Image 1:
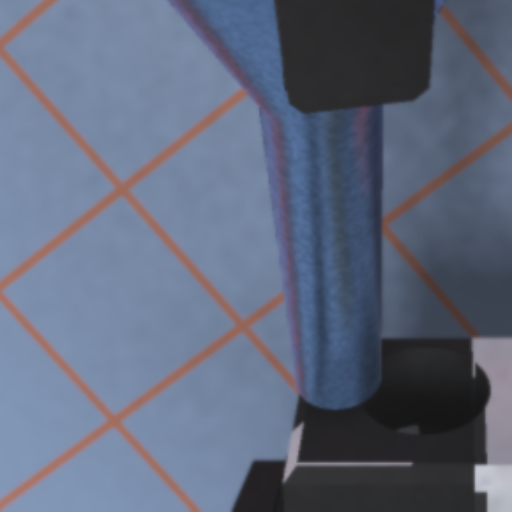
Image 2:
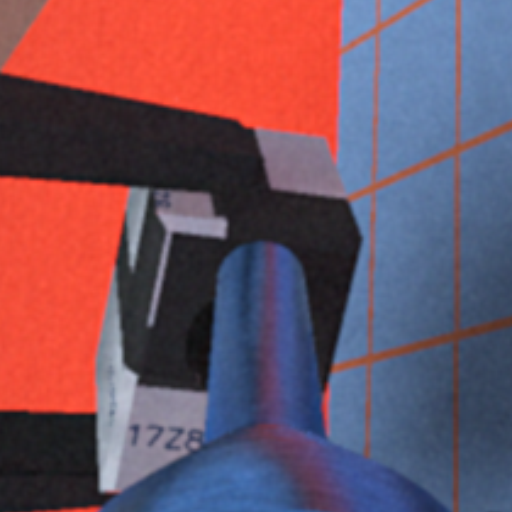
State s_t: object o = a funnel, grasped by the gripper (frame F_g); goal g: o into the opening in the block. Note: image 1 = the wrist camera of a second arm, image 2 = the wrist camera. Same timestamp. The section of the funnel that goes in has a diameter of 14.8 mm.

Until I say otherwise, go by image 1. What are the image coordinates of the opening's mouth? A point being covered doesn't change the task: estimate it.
[424, 389]
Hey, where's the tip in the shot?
[338, 376]
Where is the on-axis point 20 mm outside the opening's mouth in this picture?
[423, 267]
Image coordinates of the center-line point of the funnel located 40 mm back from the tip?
[323, 133]
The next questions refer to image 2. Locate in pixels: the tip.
[261, 280]
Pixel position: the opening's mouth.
[249, 345]
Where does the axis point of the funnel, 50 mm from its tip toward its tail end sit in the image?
[267, 502]
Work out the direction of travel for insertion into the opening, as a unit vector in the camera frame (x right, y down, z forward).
[-0.15, -0.29, 0.94]
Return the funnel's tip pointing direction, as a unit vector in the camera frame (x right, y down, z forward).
[-0.04, -0.28, 0.96]
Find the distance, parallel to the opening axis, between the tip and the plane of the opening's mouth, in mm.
3.0 mm
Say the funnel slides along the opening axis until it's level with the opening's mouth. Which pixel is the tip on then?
[258, 269]
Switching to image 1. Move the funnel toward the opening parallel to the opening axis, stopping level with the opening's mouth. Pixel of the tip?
[339, 394]
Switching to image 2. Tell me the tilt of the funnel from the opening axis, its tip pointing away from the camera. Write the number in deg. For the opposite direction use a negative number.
2
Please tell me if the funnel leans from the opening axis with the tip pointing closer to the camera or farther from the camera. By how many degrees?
farther, 2°
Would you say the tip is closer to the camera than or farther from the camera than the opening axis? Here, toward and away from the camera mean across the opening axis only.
closer
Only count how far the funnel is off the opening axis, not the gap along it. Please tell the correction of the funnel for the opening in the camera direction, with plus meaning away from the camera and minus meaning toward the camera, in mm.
+11.3 mm
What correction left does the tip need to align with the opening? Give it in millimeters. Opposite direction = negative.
3.5
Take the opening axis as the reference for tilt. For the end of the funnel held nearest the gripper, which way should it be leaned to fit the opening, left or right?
right
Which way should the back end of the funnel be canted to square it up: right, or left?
It should be canted right.
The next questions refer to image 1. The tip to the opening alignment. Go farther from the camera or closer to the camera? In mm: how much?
farther, 0.2 mm
